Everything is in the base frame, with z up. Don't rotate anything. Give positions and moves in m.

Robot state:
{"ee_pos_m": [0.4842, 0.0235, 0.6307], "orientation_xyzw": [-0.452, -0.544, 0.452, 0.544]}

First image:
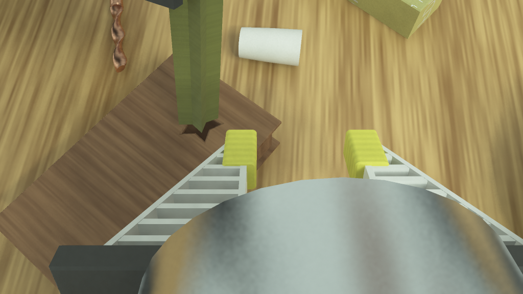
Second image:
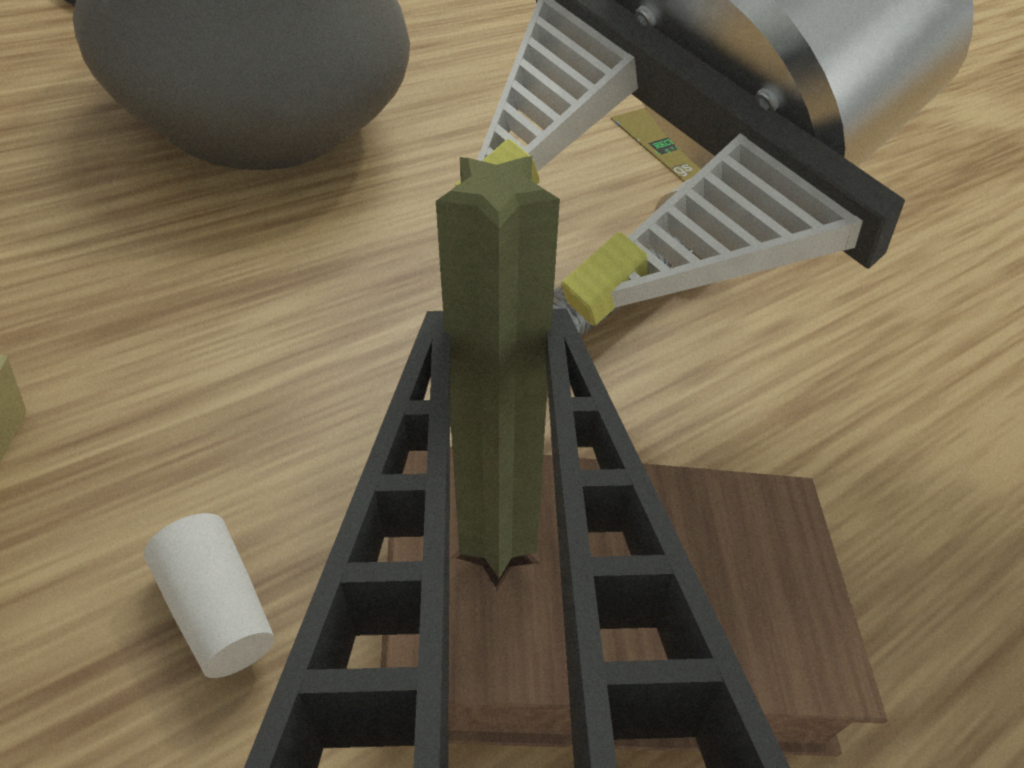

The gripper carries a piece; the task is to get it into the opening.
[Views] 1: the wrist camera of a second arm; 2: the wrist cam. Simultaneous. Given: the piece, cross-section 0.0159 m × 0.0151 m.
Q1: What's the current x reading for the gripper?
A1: 0.4842 m
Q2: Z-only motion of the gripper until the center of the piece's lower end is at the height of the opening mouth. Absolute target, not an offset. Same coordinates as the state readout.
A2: [0.4842, 0.0235, 0.6278]
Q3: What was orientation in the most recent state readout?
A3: [-0.452, -0.544, 0.452, 0.544]
